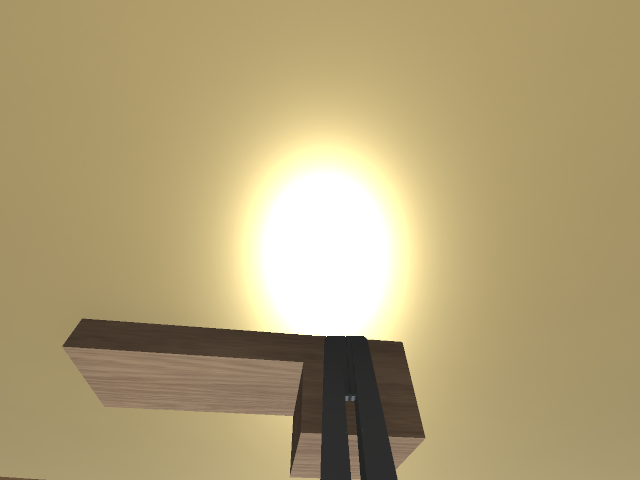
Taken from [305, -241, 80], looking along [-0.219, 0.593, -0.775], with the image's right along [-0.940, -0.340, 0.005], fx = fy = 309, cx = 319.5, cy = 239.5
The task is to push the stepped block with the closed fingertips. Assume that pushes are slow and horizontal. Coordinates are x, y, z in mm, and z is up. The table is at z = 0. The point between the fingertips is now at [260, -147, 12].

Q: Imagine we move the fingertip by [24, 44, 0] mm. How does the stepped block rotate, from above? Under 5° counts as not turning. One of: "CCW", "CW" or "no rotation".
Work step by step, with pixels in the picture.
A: The push goes from [345, 338] to [258, 381].
In the picture, it goes mostly left.
The center of mass is at [284, 394]. Projected to the push's height, it's at [285, 389].
The push's line passes above the center of mass.
Pushing left, above the center of mass, turns it counterclockwise.
Answer: CCW

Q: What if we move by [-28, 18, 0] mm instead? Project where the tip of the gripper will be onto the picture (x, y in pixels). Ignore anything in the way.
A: [388, 372]

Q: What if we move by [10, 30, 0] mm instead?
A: [297, 372]
